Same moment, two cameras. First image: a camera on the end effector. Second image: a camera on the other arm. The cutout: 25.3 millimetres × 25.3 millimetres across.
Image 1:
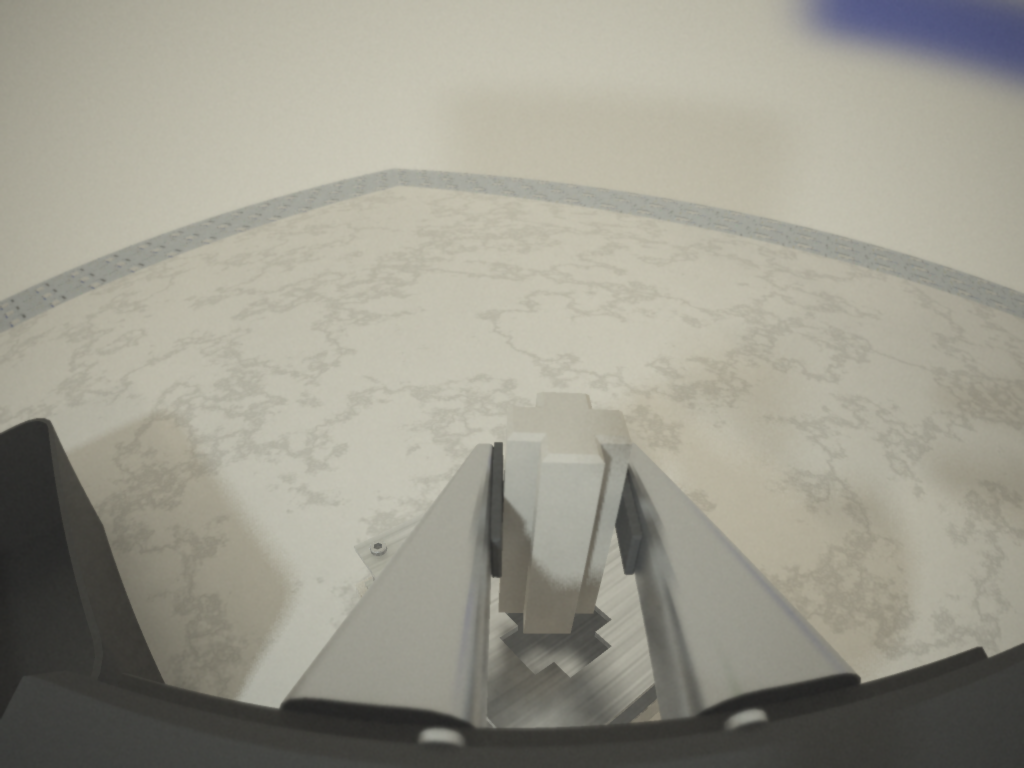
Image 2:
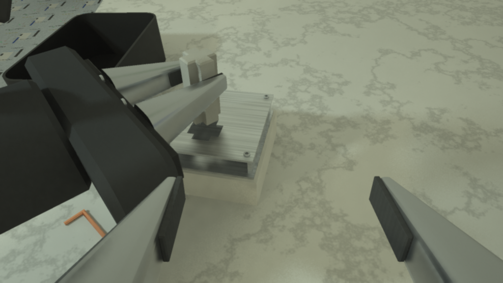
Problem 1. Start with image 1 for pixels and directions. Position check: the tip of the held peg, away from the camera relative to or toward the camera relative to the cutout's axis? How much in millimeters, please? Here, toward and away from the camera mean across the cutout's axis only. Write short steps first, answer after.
Image 1: leading end at (544, 598), cutout at (556, 629)
Image 2: leading end at (204, 116), cutout at (205, 129)
Let g be the gap along the axis, d the offset away from image 1's camera, and s the offset to the right in image 1
s ≈ -3.6 mm
In image 1 it looks 7.2 mm out along the axis: 0.55 g + 0.83 d + 0.02 s = 7.2
In image 2 it looks 9.8 mm out along the axis: 0.78 g + 0.21 d - 0.59 s = 9.8
Solving: g = 9.1 mm, d = 2.7 mm
Answer: 2.7 mm away

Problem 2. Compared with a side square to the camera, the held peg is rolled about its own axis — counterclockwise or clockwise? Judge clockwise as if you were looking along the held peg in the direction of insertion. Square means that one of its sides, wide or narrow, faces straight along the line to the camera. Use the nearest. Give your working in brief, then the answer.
Across its leading end, its midline runs from (502, 597) to (586, 598)
Square to the camera, that would run from (503, 592) to (586, 603)
So it's rolled about 9° counterclockwise
Answer: counterclockwise

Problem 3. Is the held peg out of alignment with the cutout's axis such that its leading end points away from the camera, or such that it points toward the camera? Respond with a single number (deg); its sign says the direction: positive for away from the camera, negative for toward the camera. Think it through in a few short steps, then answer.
If it were straight, the held peg would be seen about 37° from end-on
It's seen about 38° from end-on
Its upper end leans 38 - 37 = 1° away from the camera, so its leading end points toward the camera
Answer: -1

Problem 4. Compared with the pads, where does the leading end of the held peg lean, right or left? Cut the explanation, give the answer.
left

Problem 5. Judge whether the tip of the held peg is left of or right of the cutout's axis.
left

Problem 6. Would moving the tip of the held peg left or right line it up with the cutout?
right

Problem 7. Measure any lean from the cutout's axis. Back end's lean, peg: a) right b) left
a
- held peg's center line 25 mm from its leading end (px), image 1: (554, 526)
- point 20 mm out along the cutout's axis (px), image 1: (562, 580)
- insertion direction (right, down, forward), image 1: [0.00, 0.86, 0.51]
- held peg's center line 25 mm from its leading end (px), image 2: (201, 89)
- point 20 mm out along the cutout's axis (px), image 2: (201, 108)
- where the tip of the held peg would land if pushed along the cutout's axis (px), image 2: (206, 125)
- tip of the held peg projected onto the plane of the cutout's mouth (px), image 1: (543, 619)

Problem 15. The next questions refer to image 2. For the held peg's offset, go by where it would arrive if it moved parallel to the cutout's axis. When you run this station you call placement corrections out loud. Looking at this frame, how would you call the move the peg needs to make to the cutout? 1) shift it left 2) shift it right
1

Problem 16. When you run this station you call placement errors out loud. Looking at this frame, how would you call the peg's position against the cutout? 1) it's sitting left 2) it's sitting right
2
